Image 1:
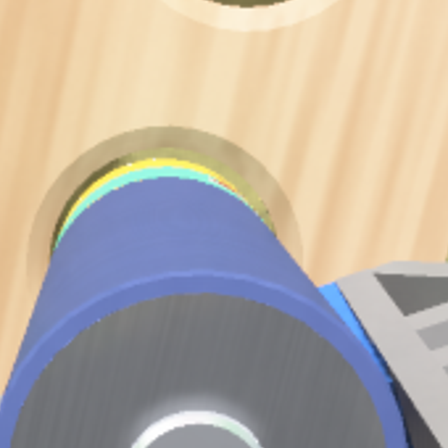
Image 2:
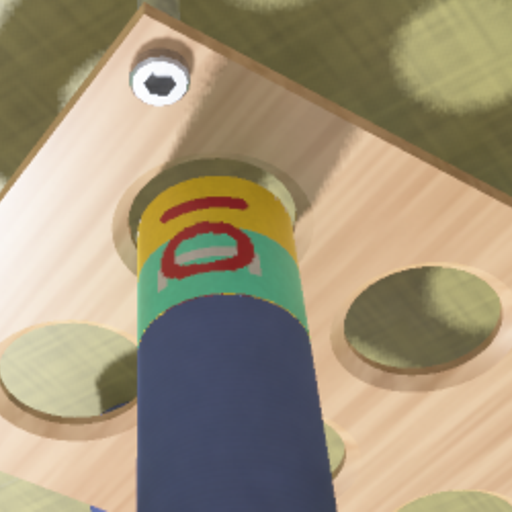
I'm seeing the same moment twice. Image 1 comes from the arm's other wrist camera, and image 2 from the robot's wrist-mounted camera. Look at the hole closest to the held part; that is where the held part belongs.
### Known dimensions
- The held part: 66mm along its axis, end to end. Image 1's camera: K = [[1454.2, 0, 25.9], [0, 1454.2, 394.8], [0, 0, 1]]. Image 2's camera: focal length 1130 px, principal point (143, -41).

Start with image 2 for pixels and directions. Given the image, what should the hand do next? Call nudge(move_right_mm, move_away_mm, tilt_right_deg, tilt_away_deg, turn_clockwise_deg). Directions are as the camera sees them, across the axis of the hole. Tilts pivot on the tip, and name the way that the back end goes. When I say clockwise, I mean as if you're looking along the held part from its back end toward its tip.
nudge(-0.2, -0.2, 0, 0, 0)
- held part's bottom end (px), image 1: (160, 265)
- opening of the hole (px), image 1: (163, 265)
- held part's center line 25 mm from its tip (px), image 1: (169, 316)
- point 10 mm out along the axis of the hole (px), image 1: (167, 284)
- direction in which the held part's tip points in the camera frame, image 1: [0.07, -0.23, 0.97]
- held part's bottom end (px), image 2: (214, 231)
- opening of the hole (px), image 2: (212, 229)
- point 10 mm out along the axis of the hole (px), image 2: (217, 294)
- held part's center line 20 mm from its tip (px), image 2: (225, 371)
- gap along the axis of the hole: 0 mm
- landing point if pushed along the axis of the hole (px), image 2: (214, 230)
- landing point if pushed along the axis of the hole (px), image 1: (160, 264)
